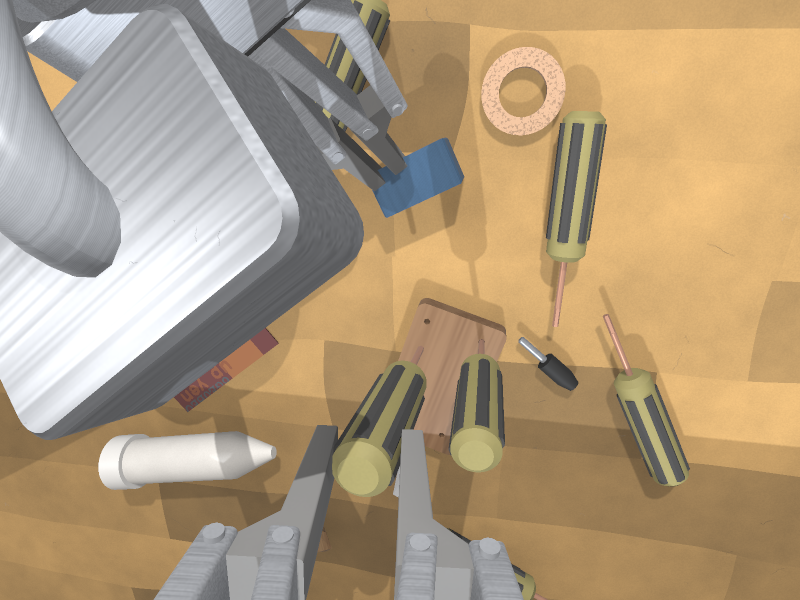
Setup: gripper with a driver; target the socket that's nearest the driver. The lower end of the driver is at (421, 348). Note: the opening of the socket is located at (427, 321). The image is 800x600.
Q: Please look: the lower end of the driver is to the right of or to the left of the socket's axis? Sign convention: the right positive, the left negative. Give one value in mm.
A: 1.3

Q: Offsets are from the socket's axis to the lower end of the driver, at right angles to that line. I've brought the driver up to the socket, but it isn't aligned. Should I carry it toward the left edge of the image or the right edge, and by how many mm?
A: The left edge, 1.3 mm

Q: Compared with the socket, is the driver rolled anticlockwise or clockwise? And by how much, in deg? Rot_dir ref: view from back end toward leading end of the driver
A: Unclear from this view: somewhere between 0.0° and 43.0° anticlockwise. A closer look or another angle would help.

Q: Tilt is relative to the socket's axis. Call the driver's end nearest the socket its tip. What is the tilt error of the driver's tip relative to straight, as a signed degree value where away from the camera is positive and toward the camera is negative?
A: +2.7°

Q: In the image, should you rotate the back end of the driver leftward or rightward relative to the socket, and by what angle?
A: Rightward, 3.3°
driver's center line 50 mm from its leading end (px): (398, 394)
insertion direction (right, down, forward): [0.17, -0.32, 0.93]
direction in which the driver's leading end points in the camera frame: [0.21, -0.26, 0.94]
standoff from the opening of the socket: 31.4 mm
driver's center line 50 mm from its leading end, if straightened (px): (403, 402)
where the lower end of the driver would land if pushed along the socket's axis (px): (428, 324)
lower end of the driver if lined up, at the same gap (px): (419, 345)
